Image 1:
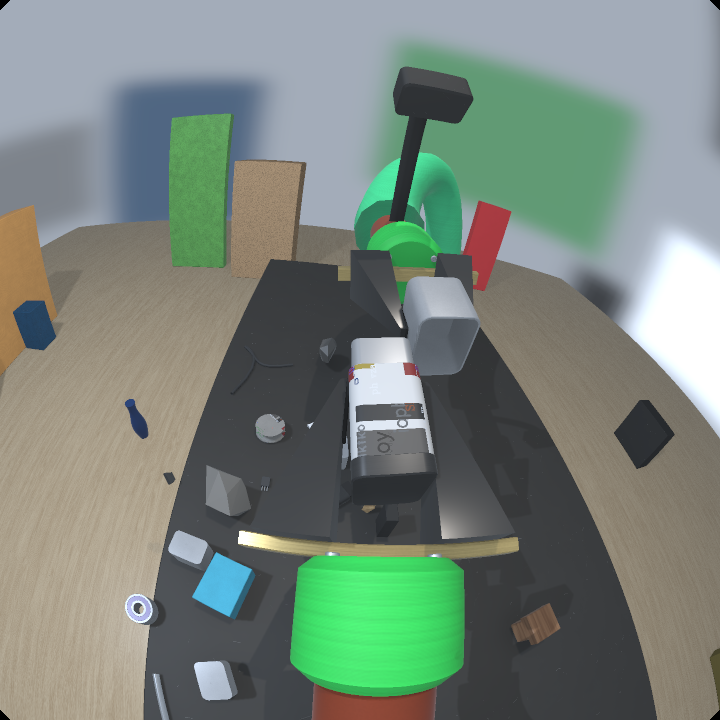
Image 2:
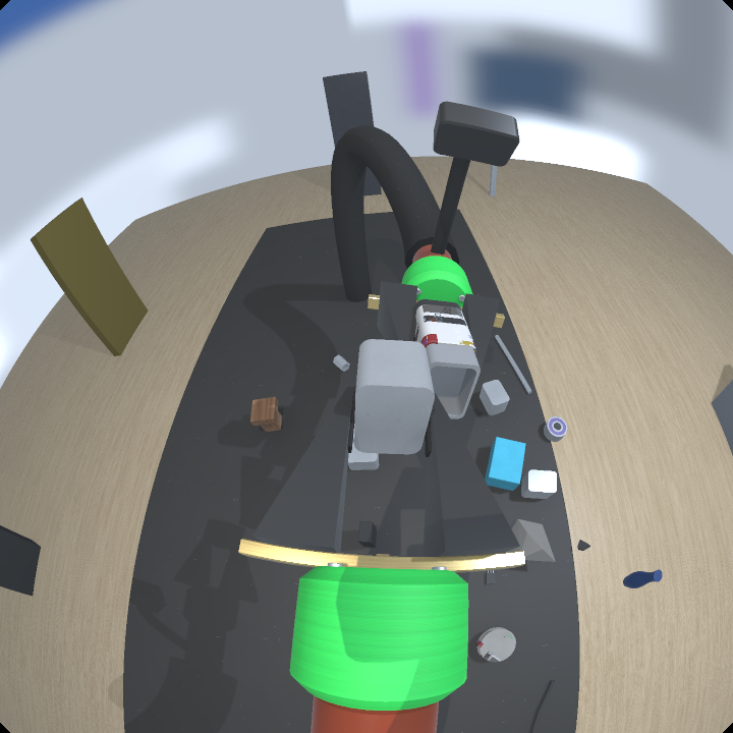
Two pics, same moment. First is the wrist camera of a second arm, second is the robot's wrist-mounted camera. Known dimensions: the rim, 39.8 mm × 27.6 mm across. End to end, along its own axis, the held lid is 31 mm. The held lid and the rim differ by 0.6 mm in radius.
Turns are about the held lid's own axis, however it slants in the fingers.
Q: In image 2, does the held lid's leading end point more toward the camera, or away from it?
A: Away
